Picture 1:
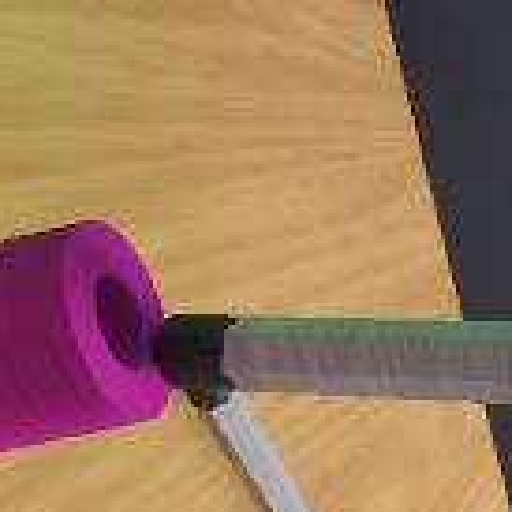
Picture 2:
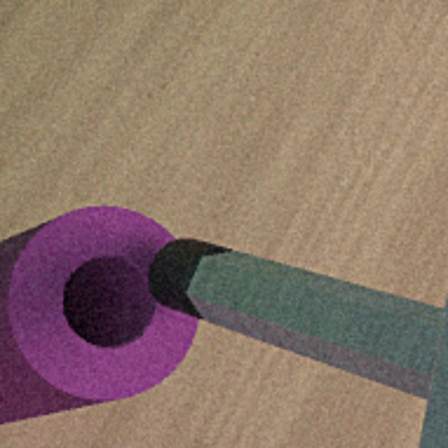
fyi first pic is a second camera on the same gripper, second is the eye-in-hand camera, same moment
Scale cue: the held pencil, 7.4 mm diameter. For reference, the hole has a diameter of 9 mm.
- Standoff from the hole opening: 1 mm
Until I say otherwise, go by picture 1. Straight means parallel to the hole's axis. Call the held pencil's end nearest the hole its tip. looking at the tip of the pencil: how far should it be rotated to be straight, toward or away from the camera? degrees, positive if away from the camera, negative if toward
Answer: -14°
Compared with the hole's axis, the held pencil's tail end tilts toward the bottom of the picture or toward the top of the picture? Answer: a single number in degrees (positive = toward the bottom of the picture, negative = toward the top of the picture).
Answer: 12
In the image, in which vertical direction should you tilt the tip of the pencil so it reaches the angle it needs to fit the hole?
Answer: Down
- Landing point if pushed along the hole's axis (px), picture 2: (172, 273)
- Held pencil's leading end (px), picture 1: (170, 350)
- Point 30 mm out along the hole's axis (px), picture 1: (424, 253)
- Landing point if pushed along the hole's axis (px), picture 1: (160, 352)
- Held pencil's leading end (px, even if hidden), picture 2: (177, 271)
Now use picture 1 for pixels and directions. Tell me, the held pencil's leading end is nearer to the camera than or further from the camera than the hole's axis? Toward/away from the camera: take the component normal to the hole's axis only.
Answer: Further
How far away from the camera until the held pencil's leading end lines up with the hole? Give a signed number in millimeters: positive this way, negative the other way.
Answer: -6
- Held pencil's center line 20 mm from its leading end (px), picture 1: (346, 357)
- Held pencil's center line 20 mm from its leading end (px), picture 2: (286, 306)
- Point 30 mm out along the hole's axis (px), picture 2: (275, 248)
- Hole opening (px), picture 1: (122, 321)
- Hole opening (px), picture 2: (109, 301)
